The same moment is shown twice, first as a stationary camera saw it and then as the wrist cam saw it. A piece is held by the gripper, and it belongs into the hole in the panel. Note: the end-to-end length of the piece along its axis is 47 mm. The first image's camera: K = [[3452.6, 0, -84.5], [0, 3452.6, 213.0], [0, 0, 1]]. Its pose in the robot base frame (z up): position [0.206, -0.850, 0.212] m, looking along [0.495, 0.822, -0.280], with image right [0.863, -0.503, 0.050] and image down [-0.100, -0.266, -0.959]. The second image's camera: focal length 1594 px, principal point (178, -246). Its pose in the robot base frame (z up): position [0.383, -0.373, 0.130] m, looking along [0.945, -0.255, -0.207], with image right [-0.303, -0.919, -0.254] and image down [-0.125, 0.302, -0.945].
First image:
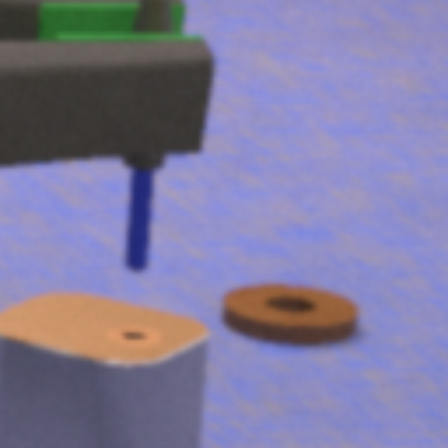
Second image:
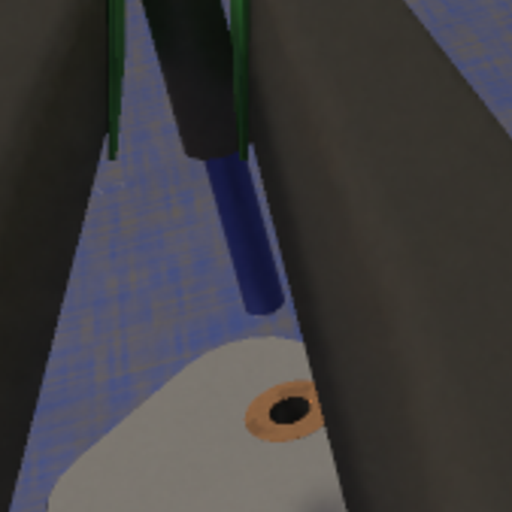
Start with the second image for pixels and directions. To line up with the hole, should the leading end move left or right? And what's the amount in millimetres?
0 mm
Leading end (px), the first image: (135, 270)
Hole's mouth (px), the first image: (133, 336)
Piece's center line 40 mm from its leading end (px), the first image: (152, 33)
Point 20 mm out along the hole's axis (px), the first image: (141, 220)
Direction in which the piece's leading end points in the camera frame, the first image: [-0.05, 0.96, 0.28]
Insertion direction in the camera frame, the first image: [-0.05, 0.96, 0.28]
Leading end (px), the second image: (266, 308)
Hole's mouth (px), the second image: (290, 410)
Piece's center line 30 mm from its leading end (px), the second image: (187, 23)
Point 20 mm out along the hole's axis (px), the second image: (239, 229)
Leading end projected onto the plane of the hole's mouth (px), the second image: (295, 412)
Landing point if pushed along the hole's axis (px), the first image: (131, 337)
